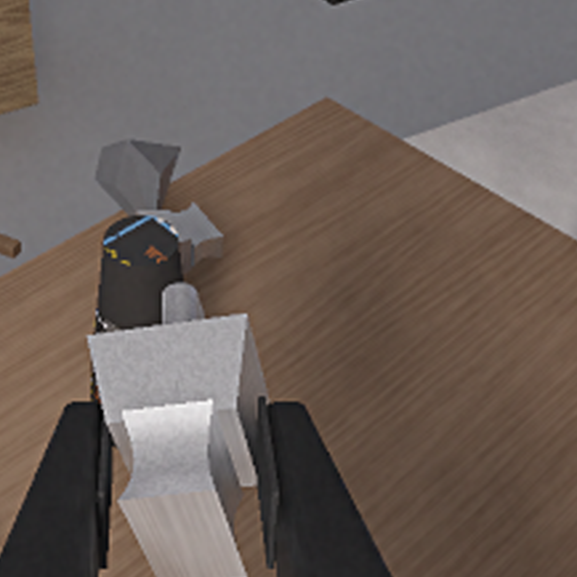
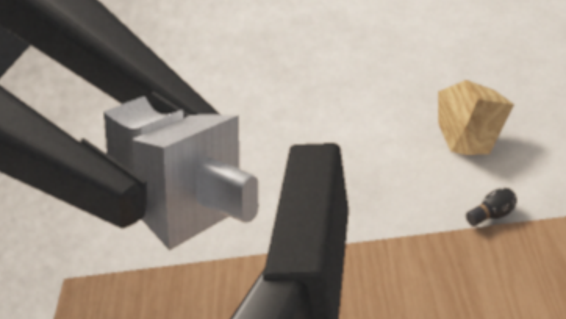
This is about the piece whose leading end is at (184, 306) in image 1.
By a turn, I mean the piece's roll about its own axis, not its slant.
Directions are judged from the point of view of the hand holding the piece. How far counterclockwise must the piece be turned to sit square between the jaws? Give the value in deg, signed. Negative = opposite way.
-13

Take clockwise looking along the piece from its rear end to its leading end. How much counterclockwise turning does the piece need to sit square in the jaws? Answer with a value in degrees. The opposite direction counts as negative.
-13
